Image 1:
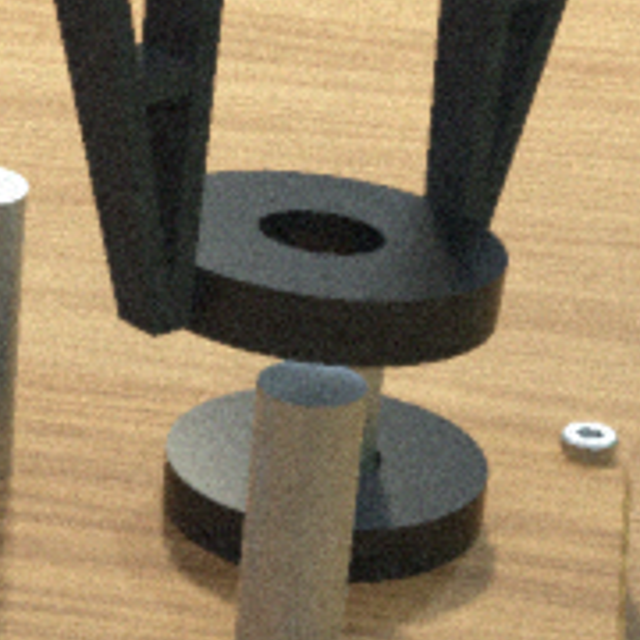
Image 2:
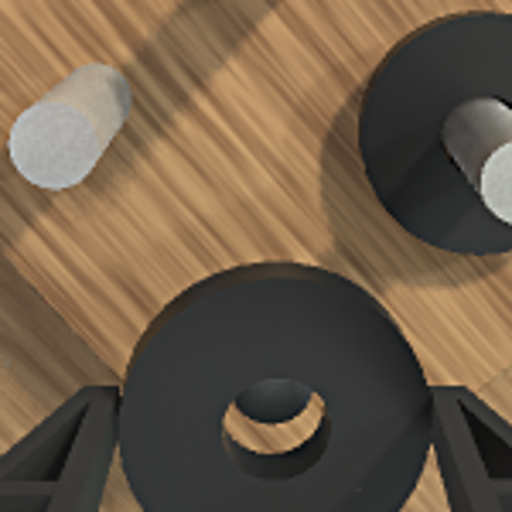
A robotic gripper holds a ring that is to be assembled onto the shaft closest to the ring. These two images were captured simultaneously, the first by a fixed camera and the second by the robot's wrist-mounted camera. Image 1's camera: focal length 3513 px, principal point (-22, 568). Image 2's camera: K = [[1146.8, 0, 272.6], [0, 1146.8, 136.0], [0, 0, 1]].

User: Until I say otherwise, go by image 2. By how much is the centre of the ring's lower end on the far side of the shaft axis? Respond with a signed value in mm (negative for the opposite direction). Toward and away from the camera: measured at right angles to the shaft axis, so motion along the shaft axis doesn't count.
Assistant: -1.3
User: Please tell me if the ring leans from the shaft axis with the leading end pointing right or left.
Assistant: left
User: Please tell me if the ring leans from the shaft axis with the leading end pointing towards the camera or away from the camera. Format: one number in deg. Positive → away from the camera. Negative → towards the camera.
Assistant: +1
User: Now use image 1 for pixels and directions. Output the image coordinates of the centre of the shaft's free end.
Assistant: (312, 383)
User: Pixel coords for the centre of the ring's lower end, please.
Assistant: (311, 298)
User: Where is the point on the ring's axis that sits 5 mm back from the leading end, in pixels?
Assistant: (318, 251)
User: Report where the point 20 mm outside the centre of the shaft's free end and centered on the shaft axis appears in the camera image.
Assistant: (329, 200)
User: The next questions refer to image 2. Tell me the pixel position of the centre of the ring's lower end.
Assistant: (272, 405)
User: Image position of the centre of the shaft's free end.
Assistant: (271, 385)
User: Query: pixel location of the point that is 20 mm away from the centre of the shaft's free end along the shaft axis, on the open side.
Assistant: (271, 456)
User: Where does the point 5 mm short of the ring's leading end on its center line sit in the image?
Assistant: (275, 422)
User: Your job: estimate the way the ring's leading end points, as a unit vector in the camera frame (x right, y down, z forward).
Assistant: [-0.08, -0.19, 0.98]
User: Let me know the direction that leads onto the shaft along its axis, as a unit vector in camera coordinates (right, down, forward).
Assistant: [0.00, -0.20, 0.98]
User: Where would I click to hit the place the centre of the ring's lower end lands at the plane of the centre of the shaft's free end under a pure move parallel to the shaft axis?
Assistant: (272, 375)
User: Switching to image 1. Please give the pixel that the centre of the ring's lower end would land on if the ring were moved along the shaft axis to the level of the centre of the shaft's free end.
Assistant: (304, 378)
